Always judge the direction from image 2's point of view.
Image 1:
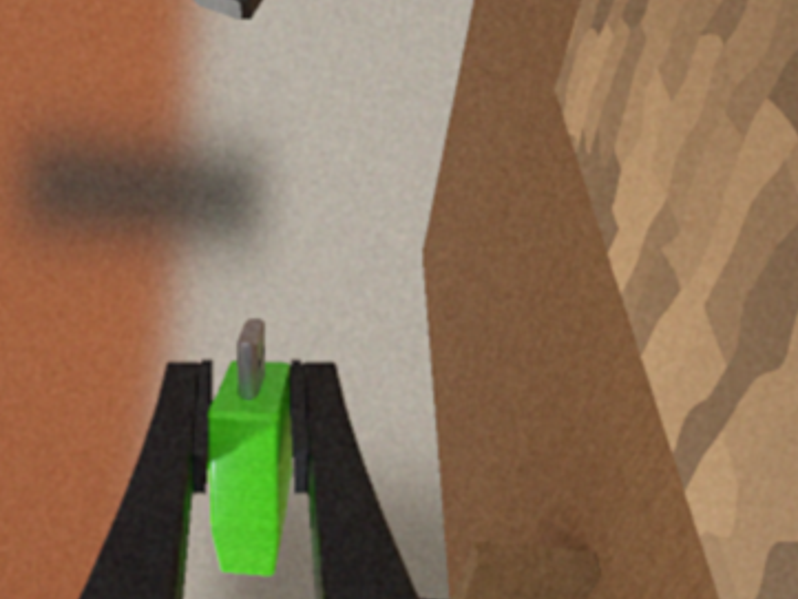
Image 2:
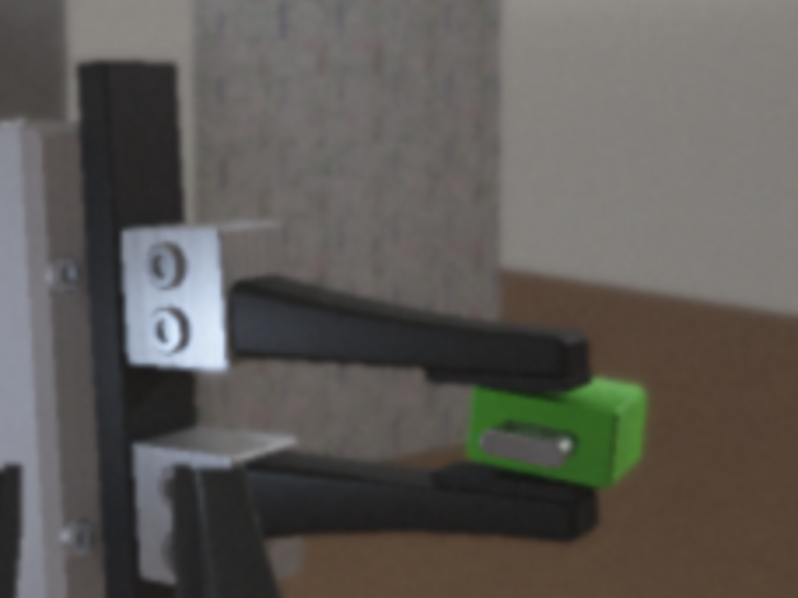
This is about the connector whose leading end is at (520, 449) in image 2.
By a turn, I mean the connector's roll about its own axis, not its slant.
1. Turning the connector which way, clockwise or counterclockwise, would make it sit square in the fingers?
Counterclockwise
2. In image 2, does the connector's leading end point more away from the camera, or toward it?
Toward
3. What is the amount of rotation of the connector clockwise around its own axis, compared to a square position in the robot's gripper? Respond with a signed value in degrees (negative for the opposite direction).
8.7
